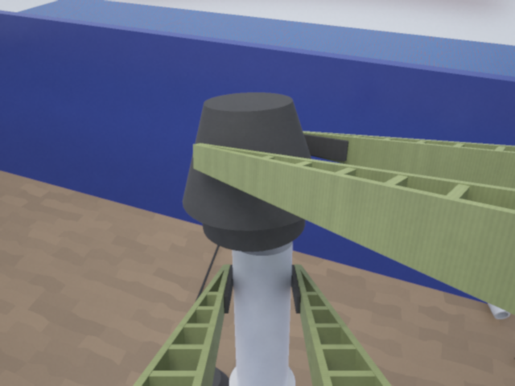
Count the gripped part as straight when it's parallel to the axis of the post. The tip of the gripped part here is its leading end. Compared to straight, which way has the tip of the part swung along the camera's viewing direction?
Away from the camera
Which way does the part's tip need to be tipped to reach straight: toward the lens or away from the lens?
Toward the lens, by 4.5°.
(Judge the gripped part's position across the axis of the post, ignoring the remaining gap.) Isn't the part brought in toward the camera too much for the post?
Yes
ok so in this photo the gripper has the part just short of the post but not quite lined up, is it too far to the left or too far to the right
too far to the left
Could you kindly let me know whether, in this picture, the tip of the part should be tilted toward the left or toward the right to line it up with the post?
The tip should be tilted toward the left.
